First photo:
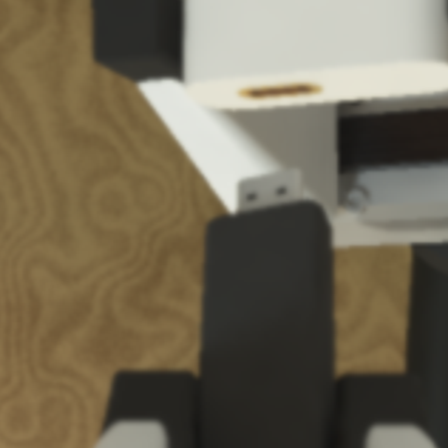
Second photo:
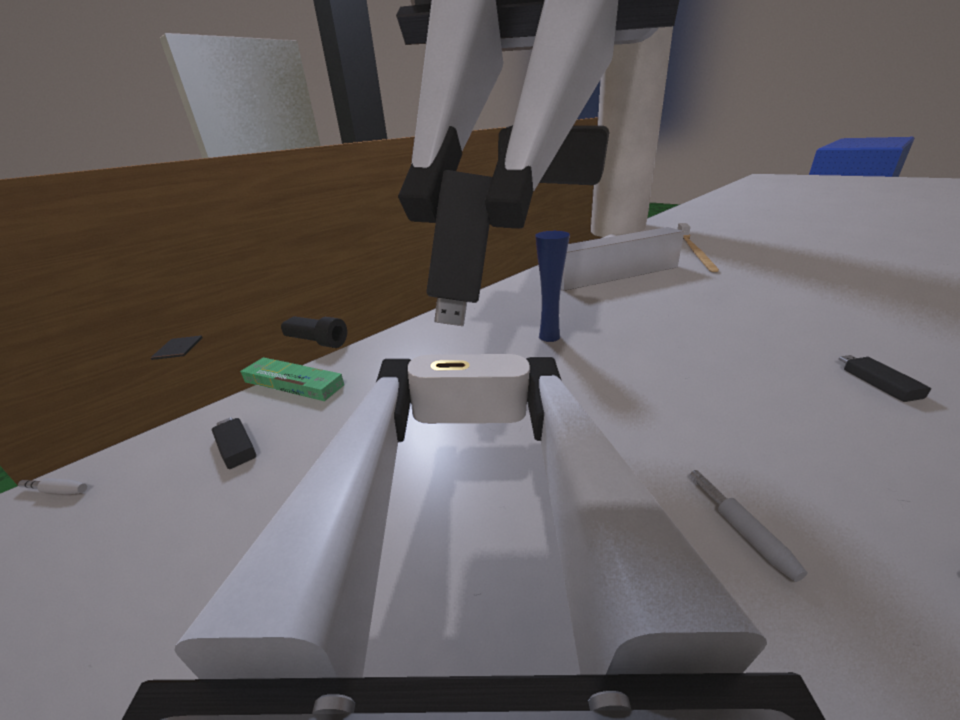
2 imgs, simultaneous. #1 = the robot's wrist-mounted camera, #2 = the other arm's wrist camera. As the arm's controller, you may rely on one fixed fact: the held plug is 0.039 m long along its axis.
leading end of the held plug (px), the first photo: x=270, y=178
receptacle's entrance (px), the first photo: x=279, y=91
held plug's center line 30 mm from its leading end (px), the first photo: x=267, y=397
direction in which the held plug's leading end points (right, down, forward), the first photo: [0.01, -0.86, 0.50]
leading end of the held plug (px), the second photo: x=448, y=324
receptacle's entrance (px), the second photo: x=450, y=365
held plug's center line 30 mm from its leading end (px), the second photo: x=464, y=214
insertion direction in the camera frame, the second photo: [0.01, 0.86, 0.51]
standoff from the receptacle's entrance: 1.1 cm
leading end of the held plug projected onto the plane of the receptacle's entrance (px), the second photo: x=450, y=360
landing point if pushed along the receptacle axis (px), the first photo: x=270, y=84
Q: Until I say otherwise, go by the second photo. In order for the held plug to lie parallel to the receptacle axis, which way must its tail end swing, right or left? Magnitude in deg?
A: left, 10°
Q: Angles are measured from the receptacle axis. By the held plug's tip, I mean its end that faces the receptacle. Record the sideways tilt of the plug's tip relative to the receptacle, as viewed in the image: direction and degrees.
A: Left, 10°
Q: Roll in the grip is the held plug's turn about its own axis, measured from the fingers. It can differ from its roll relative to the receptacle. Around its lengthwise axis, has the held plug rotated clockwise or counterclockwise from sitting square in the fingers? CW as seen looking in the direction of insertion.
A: counterclockwise
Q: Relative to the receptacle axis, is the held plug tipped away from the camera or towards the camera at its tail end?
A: away
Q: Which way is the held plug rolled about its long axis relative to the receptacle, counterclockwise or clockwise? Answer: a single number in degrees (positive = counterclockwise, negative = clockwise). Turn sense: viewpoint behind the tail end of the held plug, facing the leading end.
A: -1
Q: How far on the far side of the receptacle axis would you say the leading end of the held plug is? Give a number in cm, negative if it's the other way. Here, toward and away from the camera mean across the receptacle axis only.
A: 0.3
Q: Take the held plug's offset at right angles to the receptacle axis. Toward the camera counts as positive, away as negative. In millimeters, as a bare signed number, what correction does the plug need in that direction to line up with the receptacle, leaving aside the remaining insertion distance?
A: 3
